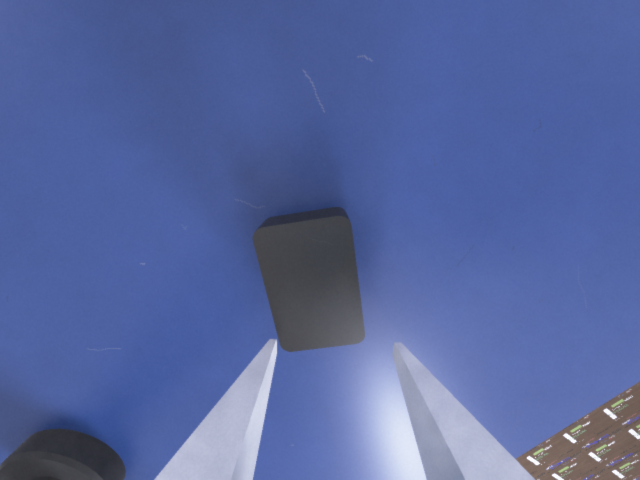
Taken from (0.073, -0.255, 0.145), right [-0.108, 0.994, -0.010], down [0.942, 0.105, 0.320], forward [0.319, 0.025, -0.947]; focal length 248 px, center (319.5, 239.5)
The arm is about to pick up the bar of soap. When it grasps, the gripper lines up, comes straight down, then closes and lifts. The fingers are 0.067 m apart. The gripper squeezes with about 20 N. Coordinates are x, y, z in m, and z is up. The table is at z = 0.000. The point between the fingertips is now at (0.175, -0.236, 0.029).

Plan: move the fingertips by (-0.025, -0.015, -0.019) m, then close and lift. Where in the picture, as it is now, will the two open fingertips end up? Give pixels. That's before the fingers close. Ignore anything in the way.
(260, 287) and (369, 290)

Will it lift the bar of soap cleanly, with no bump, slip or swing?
Yes

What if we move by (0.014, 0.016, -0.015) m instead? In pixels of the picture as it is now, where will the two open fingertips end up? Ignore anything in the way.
(304, 348) and (407, 351)

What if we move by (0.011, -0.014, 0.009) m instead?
(247, 370) and (368, 373)

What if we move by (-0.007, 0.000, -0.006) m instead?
(279, 328) and (392, 332)

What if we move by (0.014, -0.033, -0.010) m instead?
(225, 346) and (331, 349)

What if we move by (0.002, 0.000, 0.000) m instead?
(276, 347) and (392, 350)

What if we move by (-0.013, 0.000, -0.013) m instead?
(281, 313) and (391, 316)
